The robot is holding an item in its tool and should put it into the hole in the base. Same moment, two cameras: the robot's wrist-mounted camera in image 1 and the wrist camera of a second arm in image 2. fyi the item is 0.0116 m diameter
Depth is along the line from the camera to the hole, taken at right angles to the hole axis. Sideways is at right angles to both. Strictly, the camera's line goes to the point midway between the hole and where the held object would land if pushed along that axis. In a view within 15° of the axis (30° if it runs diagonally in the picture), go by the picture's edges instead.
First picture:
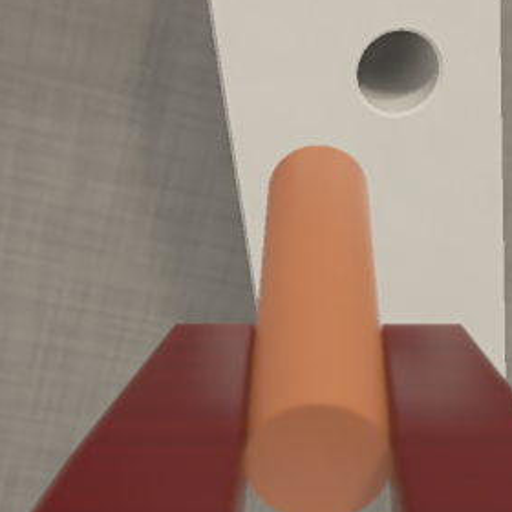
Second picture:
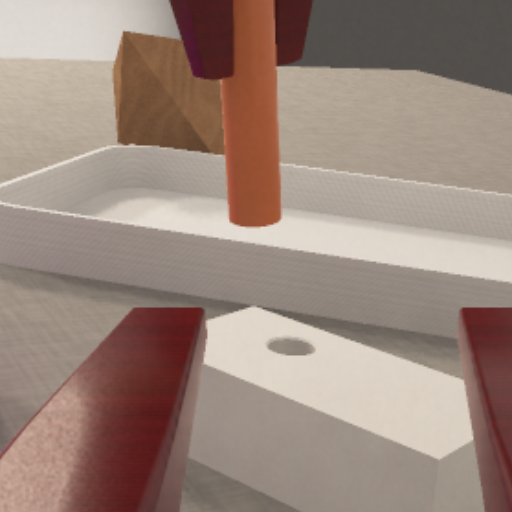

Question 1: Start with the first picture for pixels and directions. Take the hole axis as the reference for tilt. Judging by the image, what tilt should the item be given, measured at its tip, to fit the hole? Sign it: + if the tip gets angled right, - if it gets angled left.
-7°
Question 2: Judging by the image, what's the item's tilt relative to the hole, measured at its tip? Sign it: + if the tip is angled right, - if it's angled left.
7°
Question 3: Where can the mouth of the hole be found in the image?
(398, 73)
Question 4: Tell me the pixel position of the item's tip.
(318, 192)
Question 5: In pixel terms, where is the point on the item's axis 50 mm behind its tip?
(318, 455)
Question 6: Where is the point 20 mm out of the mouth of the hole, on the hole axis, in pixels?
(430, 125)
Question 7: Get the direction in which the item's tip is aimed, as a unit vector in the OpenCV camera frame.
[0.00, -0.55, 0.83]
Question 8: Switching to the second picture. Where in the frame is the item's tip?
(255, 218)
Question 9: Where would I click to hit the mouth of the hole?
(291, 345)
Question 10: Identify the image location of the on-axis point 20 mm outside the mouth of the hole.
(297, 266)
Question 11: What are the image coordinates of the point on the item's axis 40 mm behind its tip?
(246, 28)
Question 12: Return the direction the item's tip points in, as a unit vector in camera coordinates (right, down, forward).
[0.01, 0.89, 0.46]
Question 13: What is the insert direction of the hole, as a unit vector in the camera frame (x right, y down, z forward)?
[-0.09, 0.93, 0.37]
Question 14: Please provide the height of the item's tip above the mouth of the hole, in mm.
34.0 mm
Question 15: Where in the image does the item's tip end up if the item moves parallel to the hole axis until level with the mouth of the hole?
(246, 362)
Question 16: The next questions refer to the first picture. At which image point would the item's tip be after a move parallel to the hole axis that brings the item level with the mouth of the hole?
(283, 92)
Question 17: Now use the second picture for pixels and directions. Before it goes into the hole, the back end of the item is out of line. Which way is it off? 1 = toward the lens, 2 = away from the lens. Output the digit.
1
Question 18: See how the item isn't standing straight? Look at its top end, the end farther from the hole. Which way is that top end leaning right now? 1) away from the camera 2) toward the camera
2
